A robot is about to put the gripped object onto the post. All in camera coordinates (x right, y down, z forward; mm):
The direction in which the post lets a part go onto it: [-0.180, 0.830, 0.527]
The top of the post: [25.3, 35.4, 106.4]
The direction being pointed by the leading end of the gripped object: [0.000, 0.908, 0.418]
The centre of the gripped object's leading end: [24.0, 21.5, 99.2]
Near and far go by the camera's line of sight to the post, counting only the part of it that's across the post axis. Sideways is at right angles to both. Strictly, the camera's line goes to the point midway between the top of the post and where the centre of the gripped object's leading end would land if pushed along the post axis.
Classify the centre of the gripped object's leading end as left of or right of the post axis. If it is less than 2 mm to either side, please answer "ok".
left
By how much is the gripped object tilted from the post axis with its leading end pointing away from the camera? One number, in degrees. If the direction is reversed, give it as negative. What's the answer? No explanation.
-2
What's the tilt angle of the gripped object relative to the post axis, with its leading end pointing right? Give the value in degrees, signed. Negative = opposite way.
13
